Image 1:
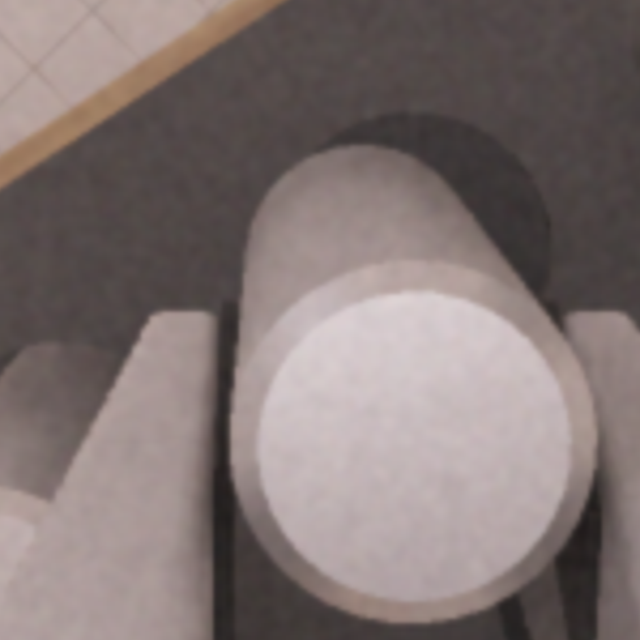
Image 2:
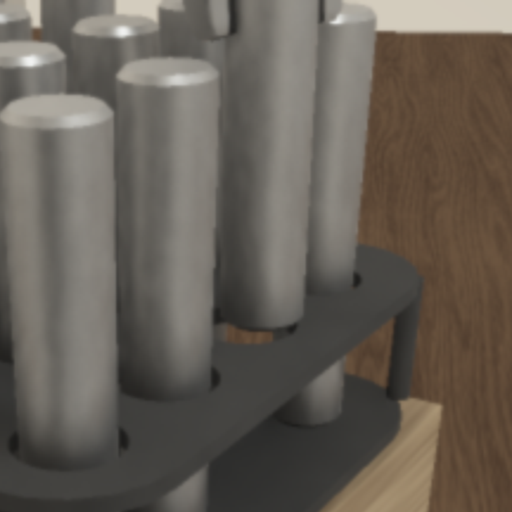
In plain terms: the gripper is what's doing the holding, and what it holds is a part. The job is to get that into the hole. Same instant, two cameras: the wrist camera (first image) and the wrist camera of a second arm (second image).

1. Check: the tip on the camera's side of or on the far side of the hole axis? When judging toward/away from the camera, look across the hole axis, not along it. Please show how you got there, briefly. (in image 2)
Tip at x=261, y=318, hole at x=245, y=323
Gap along the axis ≈ 0.3 mm
Pushed straight in, it lands at x=261, y=320
Its miss has a component of 4.1 px away from the camera
Scale that way ≈ 2.03 px/mm
Offset = 4.1 / 2.03 = 2.0 mm
So: Far side

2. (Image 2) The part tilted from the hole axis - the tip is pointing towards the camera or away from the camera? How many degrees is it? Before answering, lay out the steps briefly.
Tip at x=261, y=318
50 mm back along its center line: x=270, y=31
If it were straight, that would be at x=276, y=31
The difference has a component of 0.1 px towards the camera
At about 1.12 px/mm, that's 0.1 / 1.12 = 0.1 mm
Its tail end leans asin(0.1 / 50) = 0° that way
So: 0°

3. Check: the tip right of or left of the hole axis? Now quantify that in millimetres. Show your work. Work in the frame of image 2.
Tip at x=261, y=318, hole at x=245, y=323
Gap along the axis ≈ 0.3 mm
Pushed straight in, it lands at x=261, y=320
Its miss has a component of 15.1 px right
Scale that way ≈ 5.41 px/mm
Offset = 15.1 / 5.41 = 2.8 mm
So: Right, 2.8 mm

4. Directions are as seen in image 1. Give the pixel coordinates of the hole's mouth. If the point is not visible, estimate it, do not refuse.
x=411, y=252

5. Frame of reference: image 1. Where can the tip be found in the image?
x=360, y=259

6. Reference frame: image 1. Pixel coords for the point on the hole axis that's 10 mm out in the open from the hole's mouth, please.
x=416, y=266

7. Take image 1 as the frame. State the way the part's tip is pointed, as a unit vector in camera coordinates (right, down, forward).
[0.00, -0.15, 0.99]

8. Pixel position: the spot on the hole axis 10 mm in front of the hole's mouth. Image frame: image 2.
x=248, y=271

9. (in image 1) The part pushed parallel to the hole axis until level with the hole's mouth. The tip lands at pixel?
x=360, y=258
